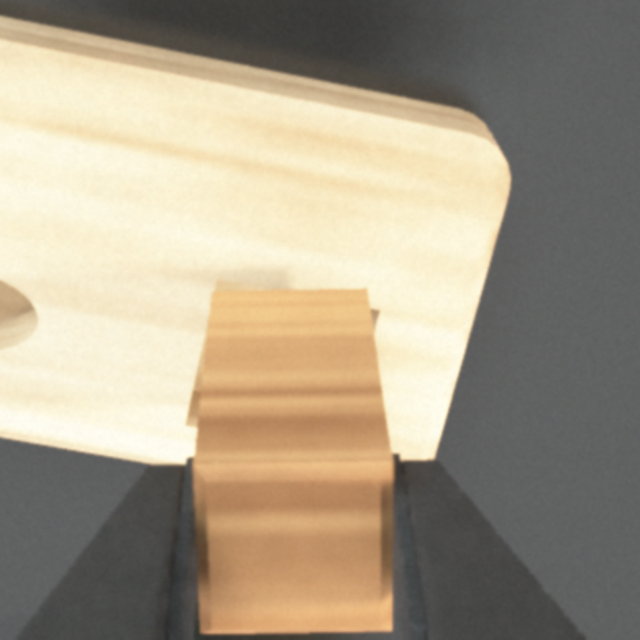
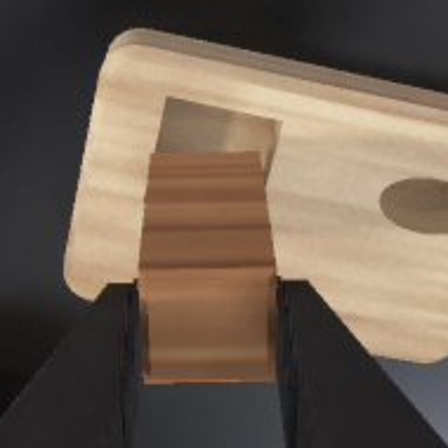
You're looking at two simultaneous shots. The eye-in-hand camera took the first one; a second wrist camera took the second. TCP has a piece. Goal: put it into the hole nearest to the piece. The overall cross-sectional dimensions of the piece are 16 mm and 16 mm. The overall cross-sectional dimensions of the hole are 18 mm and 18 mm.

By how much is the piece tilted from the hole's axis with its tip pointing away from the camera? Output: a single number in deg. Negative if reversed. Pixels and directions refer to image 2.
0
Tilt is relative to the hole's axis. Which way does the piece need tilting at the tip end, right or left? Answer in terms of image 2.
Right
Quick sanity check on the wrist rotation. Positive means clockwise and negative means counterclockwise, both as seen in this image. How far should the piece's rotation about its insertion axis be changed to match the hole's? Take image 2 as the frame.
13°
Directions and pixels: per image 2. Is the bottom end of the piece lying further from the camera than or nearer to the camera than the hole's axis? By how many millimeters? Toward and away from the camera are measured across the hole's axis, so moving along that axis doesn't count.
3.9 mm further
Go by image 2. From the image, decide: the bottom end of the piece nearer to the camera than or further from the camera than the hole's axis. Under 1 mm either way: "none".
Further
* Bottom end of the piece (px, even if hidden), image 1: x=290, y=356
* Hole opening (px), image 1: x=281, y=368
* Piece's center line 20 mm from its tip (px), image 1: x=292, y=451
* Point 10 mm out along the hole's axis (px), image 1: x=284, y=413
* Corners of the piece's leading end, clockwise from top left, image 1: x=222, y=296, x=357, y=293, x=357, y=414, x=226, y=416
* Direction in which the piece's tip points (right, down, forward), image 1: [0.01, -0.32, 0.95]
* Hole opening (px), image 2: x=212, y=162
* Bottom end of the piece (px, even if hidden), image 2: x=205, y=198
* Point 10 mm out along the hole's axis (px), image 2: x=211, y=189
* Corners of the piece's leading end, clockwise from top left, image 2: x=157, y=156, x=252, y=155, x=252, y=239, x=160, y=240
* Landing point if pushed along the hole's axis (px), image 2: x=206, y=185
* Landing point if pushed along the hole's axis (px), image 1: x=289, y=336
